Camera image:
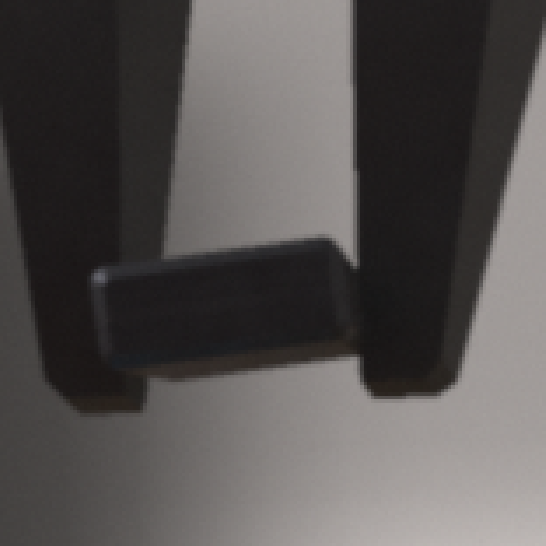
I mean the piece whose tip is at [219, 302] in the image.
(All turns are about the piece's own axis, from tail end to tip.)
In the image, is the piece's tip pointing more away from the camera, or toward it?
Toward
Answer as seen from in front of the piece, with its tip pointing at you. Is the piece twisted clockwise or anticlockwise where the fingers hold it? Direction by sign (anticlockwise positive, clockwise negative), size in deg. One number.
5.0
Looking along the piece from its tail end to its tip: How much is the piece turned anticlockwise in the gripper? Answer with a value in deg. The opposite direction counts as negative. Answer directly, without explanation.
-5.0
